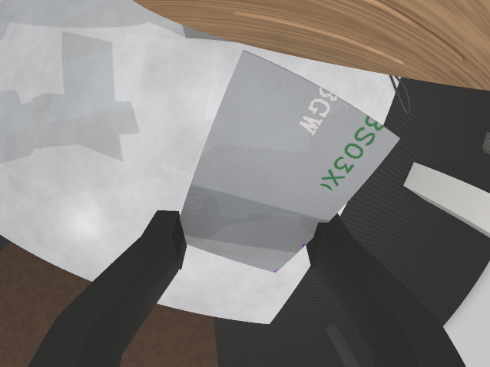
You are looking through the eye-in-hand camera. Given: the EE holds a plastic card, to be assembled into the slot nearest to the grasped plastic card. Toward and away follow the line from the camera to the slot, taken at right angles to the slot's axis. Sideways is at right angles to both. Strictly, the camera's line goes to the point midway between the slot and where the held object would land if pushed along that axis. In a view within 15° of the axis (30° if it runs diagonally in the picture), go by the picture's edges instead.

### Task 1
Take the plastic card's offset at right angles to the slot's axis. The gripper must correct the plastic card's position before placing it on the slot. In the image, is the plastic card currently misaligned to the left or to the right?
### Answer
To the right
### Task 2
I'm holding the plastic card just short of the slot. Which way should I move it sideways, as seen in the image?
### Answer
Left.
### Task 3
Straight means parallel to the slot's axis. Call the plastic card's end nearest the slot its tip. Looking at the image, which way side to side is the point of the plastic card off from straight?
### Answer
Right
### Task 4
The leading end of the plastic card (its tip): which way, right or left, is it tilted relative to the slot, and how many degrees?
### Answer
Right, 24°
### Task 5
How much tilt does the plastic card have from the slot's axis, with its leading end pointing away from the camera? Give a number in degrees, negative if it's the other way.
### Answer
-15
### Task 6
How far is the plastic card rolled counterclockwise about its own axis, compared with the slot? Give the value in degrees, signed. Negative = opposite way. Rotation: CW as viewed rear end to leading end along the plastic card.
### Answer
10
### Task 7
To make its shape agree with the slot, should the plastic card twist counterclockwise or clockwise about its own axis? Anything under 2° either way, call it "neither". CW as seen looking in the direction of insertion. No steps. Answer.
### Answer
Clockwise
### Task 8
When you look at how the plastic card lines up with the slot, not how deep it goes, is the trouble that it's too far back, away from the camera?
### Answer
Yes
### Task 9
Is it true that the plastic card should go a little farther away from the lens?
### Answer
No
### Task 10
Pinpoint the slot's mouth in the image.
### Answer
(337, 36)
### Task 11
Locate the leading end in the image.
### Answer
(334, 94)
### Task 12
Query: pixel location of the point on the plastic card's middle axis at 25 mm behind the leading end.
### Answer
(291, 161)
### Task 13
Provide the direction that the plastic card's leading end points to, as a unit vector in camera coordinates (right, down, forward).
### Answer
[0.39, -0.70, -0.60]
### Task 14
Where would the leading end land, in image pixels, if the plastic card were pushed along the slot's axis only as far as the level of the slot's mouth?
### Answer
(339, 39)
